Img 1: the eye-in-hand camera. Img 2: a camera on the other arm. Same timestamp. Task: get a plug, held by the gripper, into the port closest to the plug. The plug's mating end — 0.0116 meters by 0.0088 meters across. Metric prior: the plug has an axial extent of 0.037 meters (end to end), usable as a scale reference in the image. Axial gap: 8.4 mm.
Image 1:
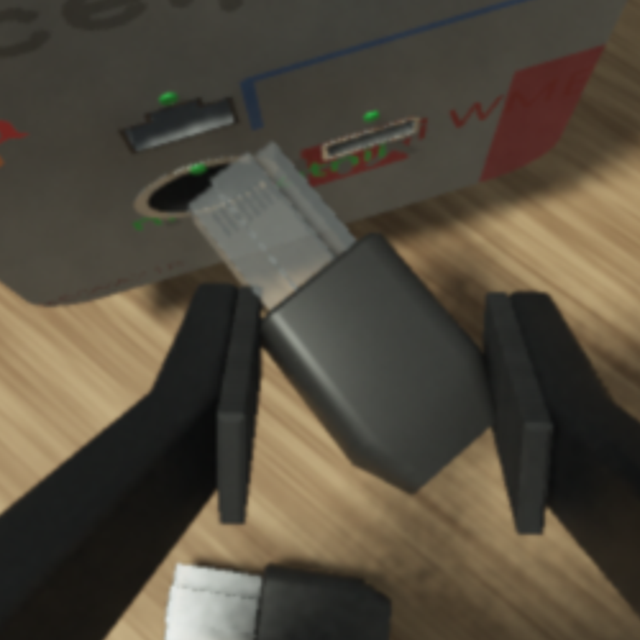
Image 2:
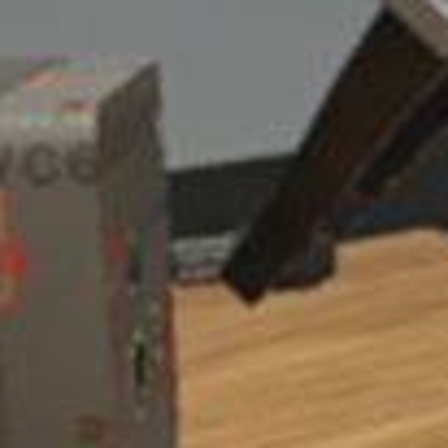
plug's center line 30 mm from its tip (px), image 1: (410, 402)
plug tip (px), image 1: (232, 181)
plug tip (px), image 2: (173, 269)
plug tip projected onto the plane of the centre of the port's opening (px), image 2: (136, 270)
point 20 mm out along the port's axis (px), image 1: (225, 292)
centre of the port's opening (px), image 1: (180, 125)
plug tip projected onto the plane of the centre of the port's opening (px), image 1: (213, 115)
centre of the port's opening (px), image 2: (133, 276)
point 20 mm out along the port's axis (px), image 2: (223, 274)
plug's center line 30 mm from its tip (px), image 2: (300, 256)
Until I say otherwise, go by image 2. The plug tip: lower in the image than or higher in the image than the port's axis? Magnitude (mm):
higher, 1.2 mm
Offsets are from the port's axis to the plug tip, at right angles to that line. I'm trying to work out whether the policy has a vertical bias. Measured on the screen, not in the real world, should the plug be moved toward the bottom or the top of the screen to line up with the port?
Bottom
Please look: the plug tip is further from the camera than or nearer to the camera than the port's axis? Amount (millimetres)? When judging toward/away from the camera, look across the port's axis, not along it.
further, 3.8 mm
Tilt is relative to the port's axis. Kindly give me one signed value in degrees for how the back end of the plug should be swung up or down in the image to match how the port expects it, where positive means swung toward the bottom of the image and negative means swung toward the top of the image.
+5°
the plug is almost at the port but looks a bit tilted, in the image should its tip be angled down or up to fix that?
its tip should be angled up.
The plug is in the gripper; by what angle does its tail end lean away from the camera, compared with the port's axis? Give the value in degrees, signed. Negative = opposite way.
+21
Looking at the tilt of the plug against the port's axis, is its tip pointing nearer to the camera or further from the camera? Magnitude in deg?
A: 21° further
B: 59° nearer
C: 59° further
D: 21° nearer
D
